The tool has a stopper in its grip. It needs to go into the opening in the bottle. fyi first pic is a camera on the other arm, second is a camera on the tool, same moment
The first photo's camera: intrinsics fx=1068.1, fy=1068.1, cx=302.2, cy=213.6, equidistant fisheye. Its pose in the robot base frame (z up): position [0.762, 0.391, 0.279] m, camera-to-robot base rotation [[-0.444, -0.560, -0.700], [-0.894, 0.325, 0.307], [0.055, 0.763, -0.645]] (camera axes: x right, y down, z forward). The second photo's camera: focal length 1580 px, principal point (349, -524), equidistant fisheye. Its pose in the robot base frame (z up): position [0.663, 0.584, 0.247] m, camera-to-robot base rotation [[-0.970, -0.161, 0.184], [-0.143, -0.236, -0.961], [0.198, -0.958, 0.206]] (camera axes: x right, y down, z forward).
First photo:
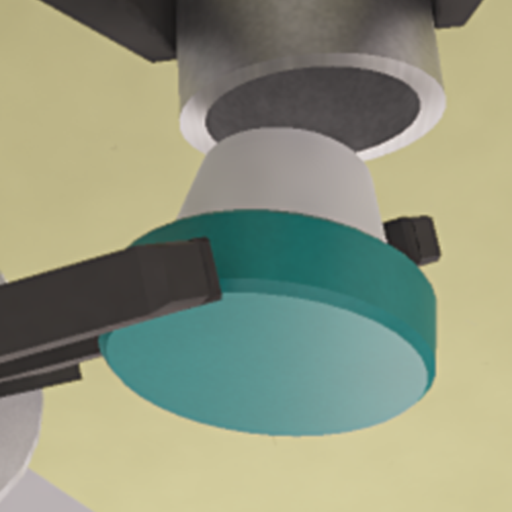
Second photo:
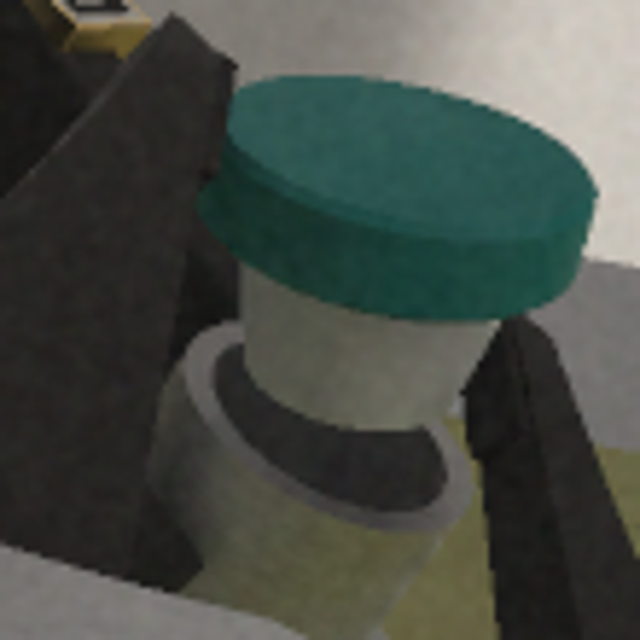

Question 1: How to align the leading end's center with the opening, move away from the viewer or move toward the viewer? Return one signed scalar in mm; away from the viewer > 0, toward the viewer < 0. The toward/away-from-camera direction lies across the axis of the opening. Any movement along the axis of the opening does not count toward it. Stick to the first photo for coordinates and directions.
0
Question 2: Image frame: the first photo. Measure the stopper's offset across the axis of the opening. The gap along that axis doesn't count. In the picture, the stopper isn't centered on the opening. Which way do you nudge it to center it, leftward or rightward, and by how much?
Rightward, 4 mm
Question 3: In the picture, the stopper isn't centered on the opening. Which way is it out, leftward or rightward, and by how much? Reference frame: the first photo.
Leftward, 4 mm
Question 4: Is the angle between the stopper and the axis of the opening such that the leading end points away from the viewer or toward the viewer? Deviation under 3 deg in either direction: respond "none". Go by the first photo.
away
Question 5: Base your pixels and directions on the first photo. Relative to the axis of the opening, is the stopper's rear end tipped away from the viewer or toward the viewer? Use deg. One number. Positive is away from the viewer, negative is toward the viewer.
-15
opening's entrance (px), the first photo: (313, 117)
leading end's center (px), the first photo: (285, 182)
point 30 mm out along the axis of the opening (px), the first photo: (335, 353)
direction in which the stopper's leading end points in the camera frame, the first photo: [0.08, -0.82, 0.56]
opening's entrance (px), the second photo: (331, 423)
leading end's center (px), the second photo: (350, 374)
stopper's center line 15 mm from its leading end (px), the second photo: (382, 245)
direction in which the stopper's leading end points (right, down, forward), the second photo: [-0.20, 0.98, -0.04]
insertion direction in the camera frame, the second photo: [-0.48, 0.88, -0.02]
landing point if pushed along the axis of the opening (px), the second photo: (310, 432)
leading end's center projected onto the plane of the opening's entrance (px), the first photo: (280, 121)
